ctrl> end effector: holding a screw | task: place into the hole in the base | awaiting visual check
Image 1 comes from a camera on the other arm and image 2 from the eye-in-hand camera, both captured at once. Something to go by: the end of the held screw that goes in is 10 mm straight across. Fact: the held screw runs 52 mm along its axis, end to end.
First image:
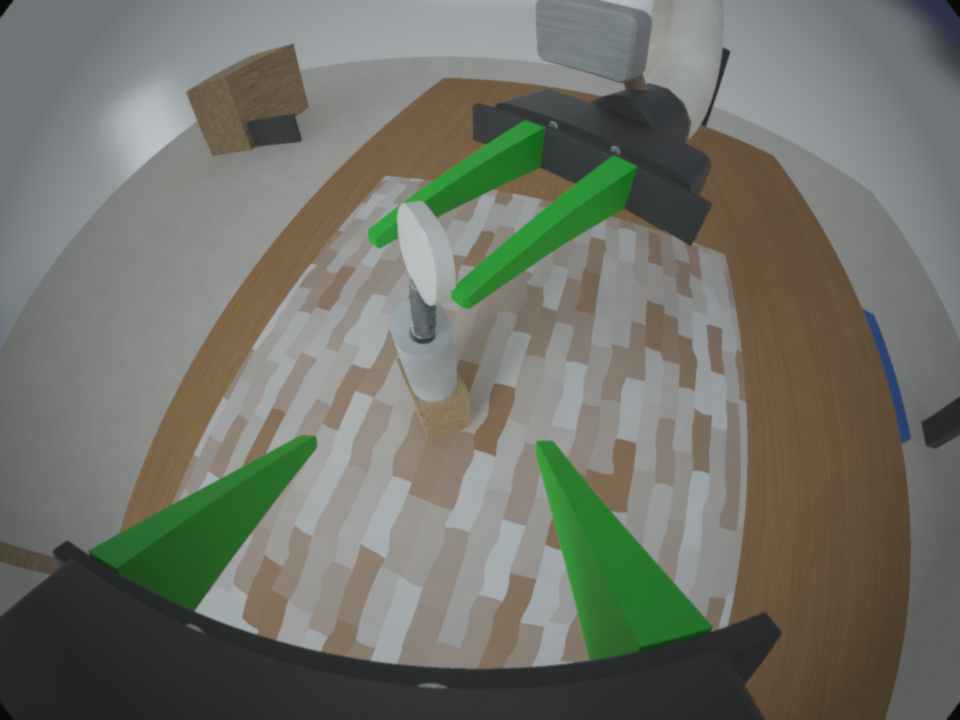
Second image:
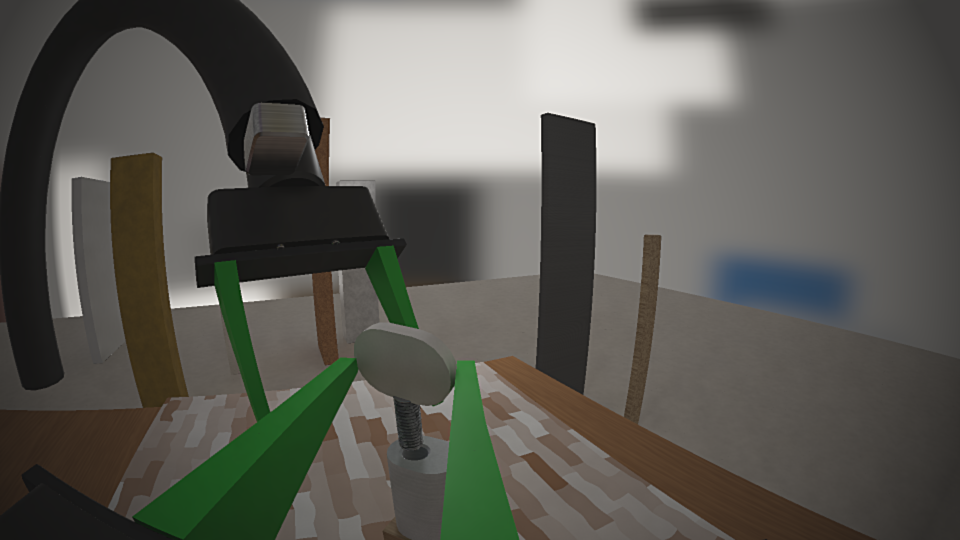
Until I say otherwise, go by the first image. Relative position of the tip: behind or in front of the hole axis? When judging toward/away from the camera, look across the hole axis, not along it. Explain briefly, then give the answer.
The first image: tip at (423, 329), hole at (423, 331)
The second image: tip at (411, 443), hole at (415, 451)
Let g be the gap along the axis, d the offset away from the first image's camera, and s the offset to the right in the first image
s ≈ 0.1 mm
In the first image it looks 0.7 mm out along the axis: 0.59 g + 0.81 d = 0.7
In the second image it looks 3.4 mm out along the axis: 0.81 g - 0.4 d - 0.43 s = 3.4
Solving: g = 3.4 mm, d = -1.6 mm
=> In front

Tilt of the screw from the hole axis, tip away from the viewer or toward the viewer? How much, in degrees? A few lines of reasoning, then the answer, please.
If it were straight, the screw would be seen about 36° from end-on
It's seen about 42° from end-on
Its top leans 42 - 36 = 6° away from the viewer, so its tip points toward the viewer
=> Toward, 6°

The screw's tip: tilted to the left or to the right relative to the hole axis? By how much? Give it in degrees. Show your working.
Tip at (423, 329)
50 mm back along its center line: (423, 220)
If it were straight, that would be at (403, 231)
The difference has a component of 21.8 px to the right
At about 3.36 px/mm, that's 21.8 / 3.36 = 6.5 mm
Its top leans asin(6.5 / 50) = 7° that way, so its tip points to the left
=> Left, 7°
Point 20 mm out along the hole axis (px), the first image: (417, 300)
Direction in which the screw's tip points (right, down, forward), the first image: [-0.10, 0.61, 0.79]
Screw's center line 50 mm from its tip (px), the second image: (400, 334)
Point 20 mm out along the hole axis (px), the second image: (412, 409)
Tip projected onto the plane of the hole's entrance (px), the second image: (411, 450)
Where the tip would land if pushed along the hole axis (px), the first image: (424, 334)
